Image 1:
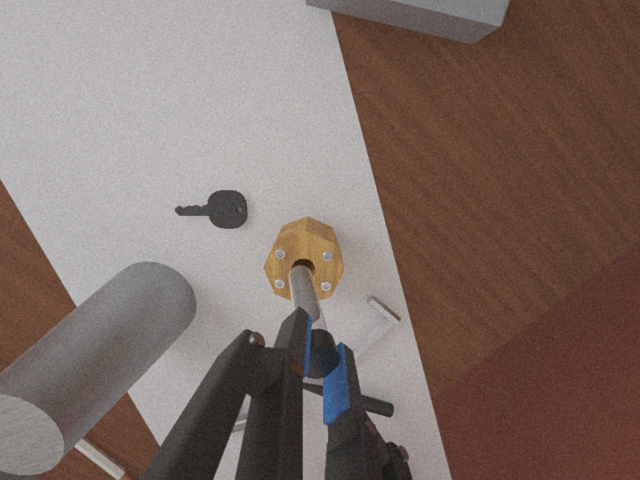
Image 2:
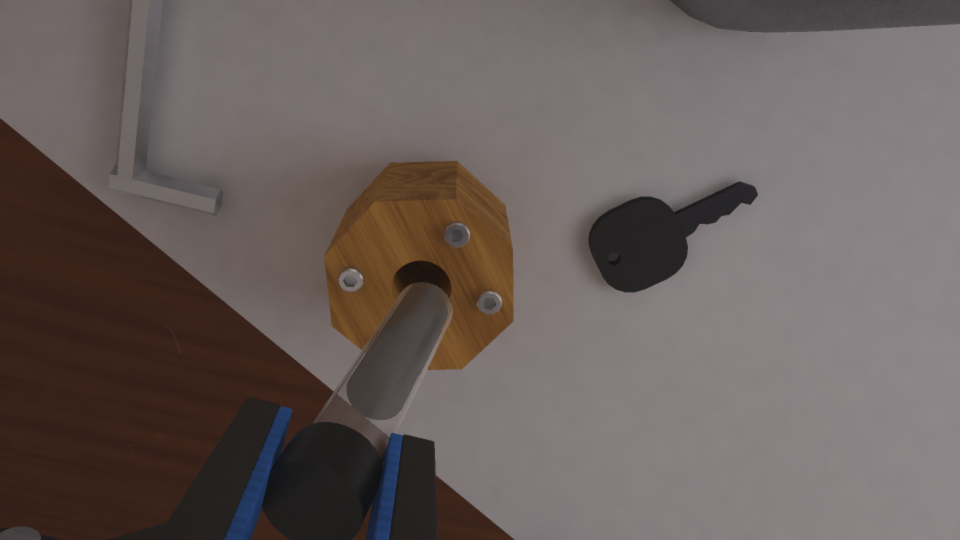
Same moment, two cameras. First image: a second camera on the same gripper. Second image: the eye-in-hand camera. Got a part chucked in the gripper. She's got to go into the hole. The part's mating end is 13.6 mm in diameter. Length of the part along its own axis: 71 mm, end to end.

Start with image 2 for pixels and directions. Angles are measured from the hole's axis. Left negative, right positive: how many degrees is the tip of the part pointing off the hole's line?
11.1°
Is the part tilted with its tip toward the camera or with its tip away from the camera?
It's tilted 1.8° with its tip toward the camera.
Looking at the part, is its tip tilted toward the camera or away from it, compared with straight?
toward
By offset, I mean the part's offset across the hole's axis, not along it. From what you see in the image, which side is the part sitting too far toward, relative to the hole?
The right
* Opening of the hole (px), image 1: (303, 269)
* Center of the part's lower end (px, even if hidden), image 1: (299, 275)
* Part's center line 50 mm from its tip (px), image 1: (311, 328)
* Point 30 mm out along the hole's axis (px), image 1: (299, 291)
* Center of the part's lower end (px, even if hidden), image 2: (425, 306)
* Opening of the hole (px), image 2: (421, 288)
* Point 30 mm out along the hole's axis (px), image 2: (413, 345)
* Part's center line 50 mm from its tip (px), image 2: (357, 426)
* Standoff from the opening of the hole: 10.3 mm
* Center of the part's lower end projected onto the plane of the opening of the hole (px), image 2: (427, 289)
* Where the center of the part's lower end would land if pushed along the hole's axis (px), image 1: (301, 268)
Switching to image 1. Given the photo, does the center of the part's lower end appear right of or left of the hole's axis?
Left
